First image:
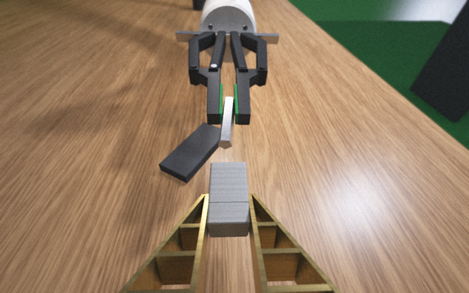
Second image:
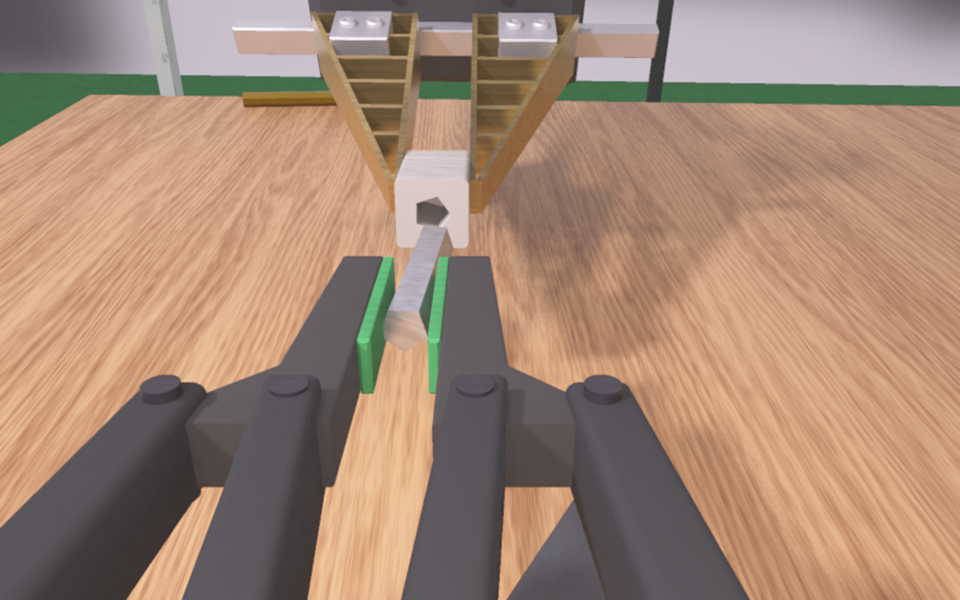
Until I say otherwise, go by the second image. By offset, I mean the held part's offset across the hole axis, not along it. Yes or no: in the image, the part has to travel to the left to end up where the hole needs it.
Yes
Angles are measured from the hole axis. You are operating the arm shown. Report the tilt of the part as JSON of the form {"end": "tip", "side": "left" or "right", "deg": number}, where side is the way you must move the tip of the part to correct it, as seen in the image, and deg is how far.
{"end": "tip", "side": "left", "deg": 4}
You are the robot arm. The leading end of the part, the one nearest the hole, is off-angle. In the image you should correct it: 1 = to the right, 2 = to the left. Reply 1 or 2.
2
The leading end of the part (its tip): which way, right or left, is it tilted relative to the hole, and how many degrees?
Right, 4°
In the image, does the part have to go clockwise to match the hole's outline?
No.
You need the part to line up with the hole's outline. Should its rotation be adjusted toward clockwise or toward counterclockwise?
It should be adjusted toward counterclockwise.
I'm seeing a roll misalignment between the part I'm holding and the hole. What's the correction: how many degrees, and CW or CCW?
19° CCW
